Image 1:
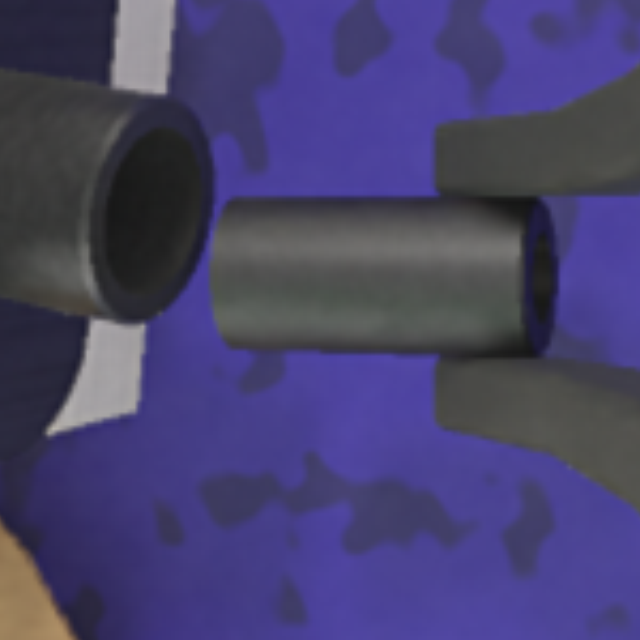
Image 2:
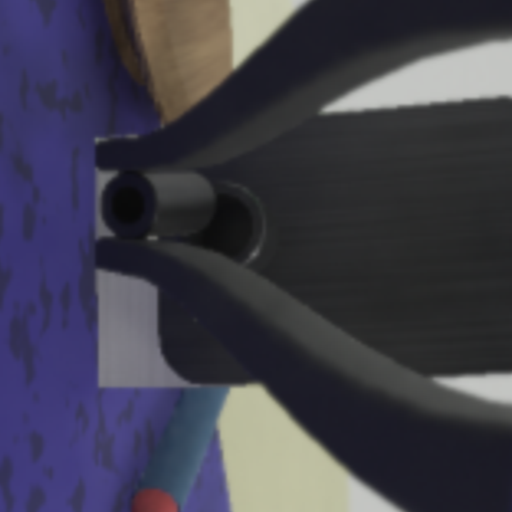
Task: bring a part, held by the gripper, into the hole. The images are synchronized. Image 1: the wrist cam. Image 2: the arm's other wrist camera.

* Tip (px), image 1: [236, 273]
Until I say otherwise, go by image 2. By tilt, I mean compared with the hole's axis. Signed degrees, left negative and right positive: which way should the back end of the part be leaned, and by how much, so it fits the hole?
+12°
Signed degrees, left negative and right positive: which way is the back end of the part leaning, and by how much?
-12°
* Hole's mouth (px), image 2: [220, 226]
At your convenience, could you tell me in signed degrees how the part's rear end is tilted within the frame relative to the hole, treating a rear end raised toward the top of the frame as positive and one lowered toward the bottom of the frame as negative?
-8°
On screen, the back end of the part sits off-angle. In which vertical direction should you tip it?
Up
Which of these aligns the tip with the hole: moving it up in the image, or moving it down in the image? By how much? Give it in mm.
Down, 3.7 mm
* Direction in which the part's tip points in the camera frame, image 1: [-0.92, 0.01, 0.40]
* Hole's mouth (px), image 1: [154, 211]
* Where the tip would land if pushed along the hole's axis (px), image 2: [193, 206]
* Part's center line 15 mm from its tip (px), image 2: [142, 204]
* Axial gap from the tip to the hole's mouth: 3.7 mm
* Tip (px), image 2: [187, 202]
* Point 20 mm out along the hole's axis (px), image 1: [440, 267]
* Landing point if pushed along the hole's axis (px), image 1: [187, 263]
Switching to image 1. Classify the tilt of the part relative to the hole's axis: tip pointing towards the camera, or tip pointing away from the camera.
Towards
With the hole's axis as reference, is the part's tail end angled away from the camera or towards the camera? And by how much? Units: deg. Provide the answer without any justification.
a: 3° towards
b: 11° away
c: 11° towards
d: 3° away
b
